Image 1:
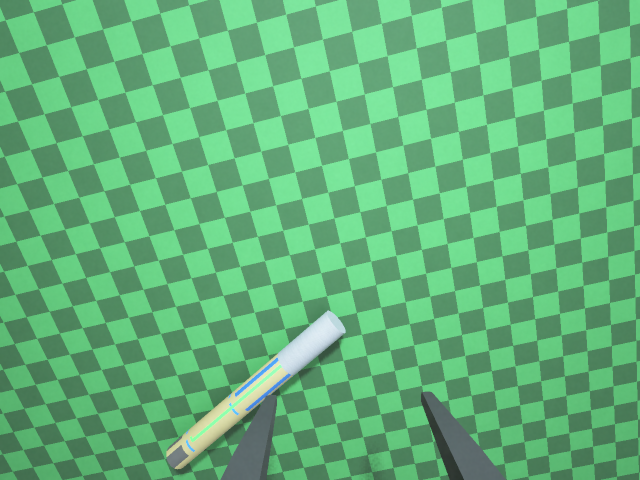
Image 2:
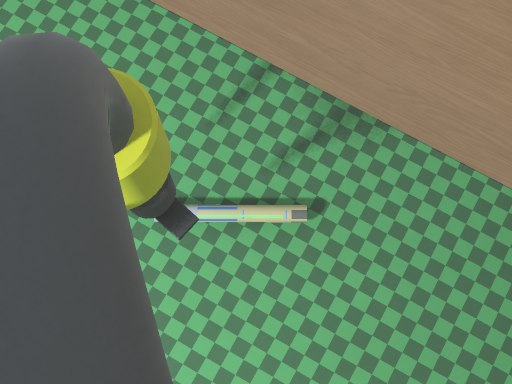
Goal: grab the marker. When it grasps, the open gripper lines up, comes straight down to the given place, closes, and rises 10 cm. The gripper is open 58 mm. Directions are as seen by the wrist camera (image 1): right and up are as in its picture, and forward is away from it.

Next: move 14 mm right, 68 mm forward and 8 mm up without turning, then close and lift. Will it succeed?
No
